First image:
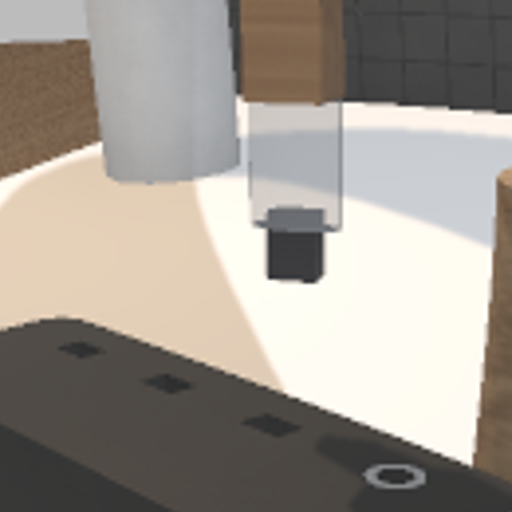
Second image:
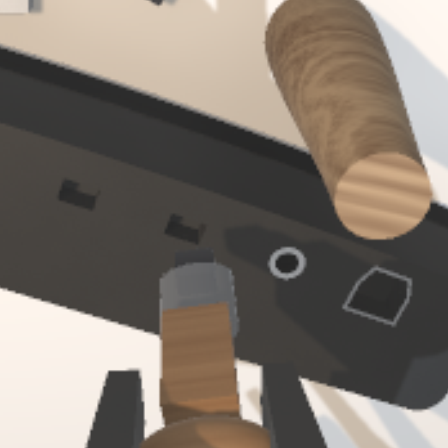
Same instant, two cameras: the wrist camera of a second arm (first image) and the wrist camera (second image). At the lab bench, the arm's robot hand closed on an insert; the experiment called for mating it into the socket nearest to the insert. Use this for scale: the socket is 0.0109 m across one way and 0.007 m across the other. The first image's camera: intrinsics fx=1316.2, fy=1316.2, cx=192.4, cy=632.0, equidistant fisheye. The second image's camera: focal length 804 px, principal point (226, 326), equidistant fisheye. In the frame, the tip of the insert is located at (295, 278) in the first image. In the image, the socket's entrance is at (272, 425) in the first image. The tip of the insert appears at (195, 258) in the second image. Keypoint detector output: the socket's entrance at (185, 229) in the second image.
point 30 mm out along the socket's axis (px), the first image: (270, 273)
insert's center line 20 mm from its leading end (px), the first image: (294, 173)
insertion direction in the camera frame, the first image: [0.03, 0.86, 0.51]
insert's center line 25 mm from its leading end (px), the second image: (197, 311)
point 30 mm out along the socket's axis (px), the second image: (186, 281)
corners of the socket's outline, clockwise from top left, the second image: (172, 213), (207, 225), (198, 245), (163, 233)
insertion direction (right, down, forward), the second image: [-0.06, -0.55, 0.83]
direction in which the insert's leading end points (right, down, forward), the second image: [-0.06, -0.55, 0.83]
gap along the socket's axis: 28.0 mm
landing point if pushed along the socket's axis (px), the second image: (193, 211)
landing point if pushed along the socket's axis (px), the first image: (295, 417)

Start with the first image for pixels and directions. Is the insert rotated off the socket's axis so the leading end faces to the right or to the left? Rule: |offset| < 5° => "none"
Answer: none

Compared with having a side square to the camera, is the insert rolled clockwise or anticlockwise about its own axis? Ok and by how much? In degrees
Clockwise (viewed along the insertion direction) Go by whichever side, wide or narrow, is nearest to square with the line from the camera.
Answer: Hard to tell from this view: somewhere between 26.0° clockwise and 10.0° anticlockwise. I'd look again from closer, or from another side.

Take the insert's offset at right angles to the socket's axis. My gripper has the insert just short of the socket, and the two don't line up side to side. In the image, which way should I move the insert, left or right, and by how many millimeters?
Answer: Left, 4.6 mm

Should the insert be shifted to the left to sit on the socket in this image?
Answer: Yes

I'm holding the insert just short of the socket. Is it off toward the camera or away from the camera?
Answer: It's off away from the camera.

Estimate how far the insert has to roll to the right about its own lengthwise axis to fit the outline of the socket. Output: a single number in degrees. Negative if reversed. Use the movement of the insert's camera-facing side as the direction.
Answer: -28.6

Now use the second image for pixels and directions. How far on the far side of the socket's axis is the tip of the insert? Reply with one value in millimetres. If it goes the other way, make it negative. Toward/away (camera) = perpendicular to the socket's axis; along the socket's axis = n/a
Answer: -5.7

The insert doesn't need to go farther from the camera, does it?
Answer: Yes, it does.
